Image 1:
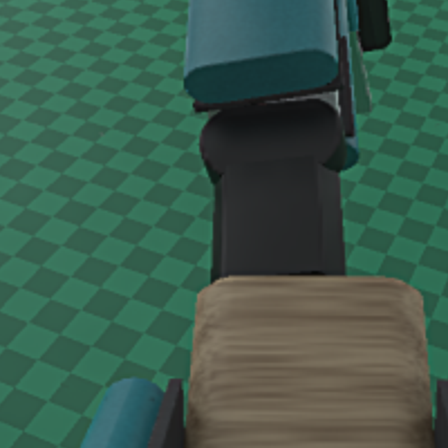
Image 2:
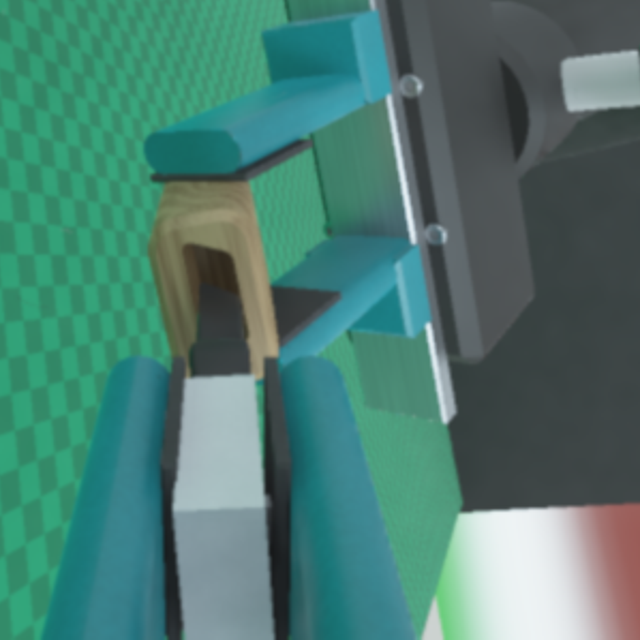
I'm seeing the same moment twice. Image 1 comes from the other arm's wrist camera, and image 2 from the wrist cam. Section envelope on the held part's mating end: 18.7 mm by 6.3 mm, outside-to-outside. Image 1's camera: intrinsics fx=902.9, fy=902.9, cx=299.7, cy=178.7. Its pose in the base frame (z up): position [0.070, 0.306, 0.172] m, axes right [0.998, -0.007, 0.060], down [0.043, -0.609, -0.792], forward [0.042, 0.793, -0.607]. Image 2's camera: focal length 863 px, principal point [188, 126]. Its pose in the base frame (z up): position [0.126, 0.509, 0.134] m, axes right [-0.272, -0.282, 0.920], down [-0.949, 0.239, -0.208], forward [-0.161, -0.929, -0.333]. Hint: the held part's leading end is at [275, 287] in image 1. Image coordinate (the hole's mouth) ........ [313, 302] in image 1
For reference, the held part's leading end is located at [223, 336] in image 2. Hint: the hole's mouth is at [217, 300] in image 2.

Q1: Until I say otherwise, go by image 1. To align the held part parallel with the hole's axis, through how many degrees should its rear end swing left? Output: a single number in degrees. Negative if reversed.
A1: -2

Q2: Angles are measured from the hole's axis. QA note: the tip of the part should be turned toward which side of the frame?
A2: Left

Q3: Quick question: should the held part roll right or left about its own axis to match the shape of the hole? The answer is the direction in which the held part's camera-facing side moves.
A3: right

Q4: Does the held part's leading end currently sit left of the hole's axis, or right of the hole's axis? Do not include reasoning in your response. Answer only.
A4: left

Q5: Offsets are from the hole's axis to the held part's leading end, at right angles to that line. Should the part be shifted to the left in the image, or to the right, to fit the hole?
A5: It should be shifted to the right.
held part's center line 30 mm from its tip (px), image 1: [273, 117]
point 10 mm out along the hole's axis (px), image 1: [313, 238]
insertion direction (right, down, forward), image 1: [-0.01, 0.79, -0.61]
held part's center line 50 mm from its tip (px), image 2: [226, 570]
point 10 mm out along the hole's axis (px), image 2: [217, 327]
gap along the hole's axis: 2.3 mm
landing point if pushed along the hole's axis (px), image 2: [223, 330]
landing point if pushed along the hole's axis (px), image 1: [274, 302]

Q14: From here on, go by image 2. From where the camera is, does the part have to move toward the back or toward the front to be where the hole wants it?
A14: front
